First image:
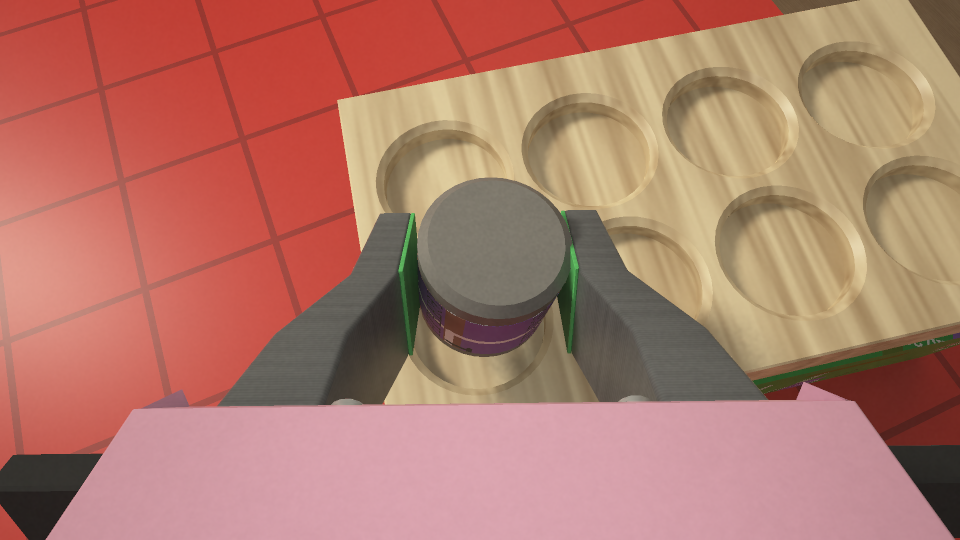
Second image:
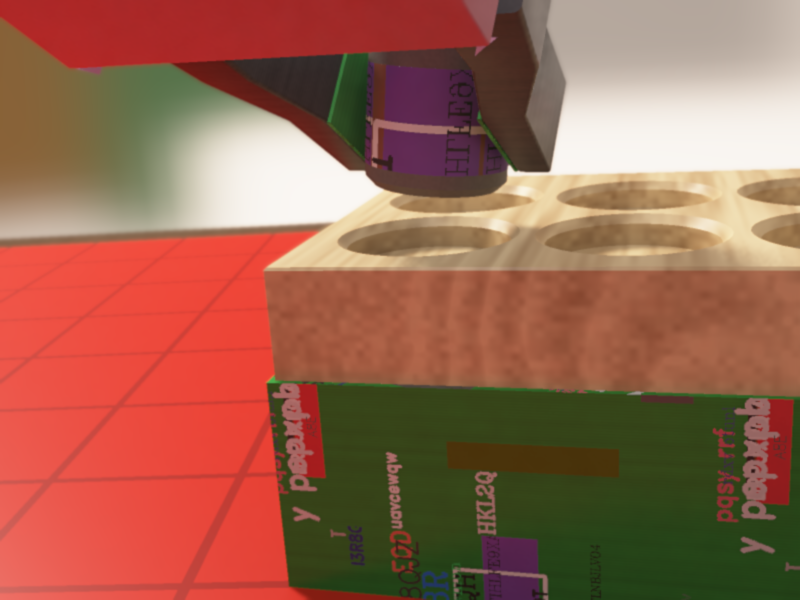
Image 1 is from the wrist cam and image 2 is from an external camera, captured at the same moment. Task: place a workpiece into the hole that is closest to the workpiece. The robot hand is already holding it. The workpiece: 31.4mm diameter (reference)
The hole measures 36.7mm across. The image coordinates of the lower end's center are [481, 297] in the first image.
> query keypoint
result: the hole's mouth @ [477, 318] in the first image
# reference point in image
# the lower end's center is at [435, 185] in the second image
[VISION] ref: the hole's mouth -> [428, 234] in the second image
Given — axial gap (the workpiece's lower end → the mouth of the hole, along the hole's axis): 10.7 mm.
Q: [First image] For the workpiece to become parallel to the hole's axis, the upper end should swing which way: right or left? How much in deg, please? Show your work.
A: Lower end at [481, 297]
30 mm back along its center line: [495, 246]
If it were straight, that would be at [479, 248]
The difference has a component of 16.4 px right
At about 4.97 px/mm, that's 16.4 / 4.97 = 3.3 mm
Its upper end leans asin(3.3 / 30) = 6° that way, so its lower end points left
So: 6° left
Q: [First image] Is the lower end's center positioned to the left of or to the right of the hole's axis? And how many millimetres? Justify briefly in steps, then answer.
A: Lower end at [481, 297], hole at [477, 318]
Gap along the axis ≈ 10.7 mm
Pushed straight in, it lands at [482, 310]
Its miss has a component of 6.0 px right
Scale that way ≈ 3.76 px/mm
Offset = 6.0 / 3.76 = 1.6 mm
So: 1.6 mm right
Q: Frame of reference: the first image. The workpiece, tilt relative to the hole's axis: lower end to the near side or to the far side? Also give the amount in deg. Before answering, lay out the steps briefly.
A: Lower end at [481, 297]
30 mm back along its center line: [495, 246]
If it were straight, that would be at [479, 248]
The difference has a component of 2.2 px to the far side
At about 4.55 px/mm, that's 2.2 / 4.55 = 0.5 mm
Its upper end leans asin(0.5 / 30) = 1° that way, so its lower end points to the near side
So: 1° to the near side
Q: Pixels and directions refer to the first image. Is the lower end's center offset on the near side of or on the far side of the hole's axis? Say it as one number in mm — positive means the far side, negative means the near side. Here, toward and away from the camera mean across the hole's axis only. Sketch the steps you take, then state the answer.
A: The first image: lower end at [481, 297], hole at [477, 318]
The second image: lower end at [435, 185], hole at [428, 234]
Let g be the gap along the axis, d the offset away from the first image's camera, and s the offset to the right in the first image
s ≈ 1.6 mm
In the first image it looks 5.0 mm out along the axis: 0.29 g + 0.96 d - 0.02 s = 5.0
In the second image it looks 10.8 mm out along the axis: 0.98 g + 0.2 d - 0.08 s = 10.8
Solving: g = 10.7 mm, d = 2.0 mm
So: 2.0
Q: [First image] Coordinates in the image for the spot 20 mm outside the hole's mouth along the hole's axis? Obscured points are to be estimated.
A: [474, 293]
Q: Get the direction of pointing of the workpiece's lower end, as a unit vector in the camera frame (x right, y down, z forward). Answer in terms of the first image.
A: [-0.09, 0.39, 0.92]
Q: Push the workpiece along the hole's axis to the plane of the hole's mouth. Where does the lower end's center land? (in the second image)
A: [438, 232]
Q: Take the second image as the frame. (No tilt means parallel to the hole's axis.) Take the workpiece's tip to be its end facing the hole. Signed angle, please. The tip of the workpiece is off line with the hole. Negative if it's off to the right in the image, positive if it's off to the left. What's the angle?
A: 6°
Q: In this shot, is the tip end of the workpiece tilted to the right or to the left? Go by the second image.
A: It's tilted to the left.
